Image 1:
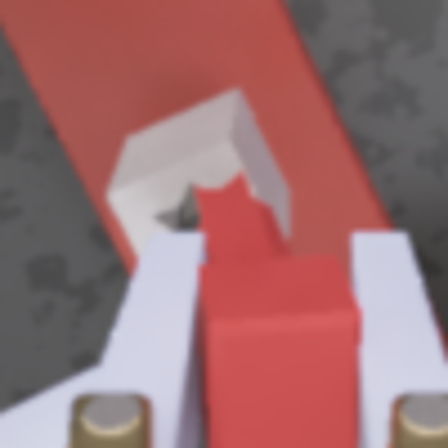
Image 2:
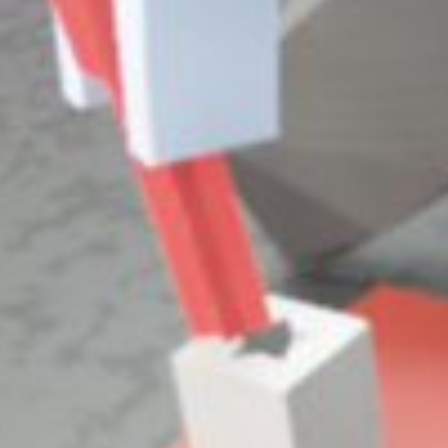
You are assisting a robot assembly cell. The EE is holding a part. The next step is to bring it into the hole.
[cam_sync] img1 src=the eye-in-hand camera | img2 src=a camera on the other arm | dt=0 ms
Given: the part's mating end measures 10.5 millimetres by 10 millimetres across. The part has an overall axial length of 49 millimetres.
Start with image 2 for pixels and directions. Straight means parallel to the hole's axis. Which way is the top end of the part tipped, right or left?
It's tipped left.
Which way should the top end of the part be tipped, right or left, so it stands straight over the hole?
It should be tipped right.
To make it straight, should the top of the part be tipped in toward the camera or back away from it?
It should be tipped 7 degrees in toward the camera.
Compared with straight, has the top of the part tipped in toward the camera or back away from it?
It has tipped 7 degrees back away from the camera.
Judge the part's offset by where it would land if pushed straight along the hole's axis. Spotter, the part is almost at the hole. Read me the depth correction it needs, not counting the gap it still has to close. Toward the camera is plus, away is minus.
+3.0 mm
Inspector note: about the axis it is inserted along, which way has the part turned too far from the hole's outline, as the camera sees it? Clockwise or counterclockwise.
clockwise
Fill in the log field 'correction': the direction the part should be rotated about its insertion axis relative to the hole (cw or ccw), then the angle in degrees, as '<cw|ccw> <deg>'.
ccw 25
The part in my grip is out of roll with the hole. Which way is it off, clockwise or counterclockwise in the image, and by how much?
Clockwise, by 25°.
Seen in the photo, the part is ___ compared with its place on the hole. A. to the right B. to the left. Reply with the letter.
B
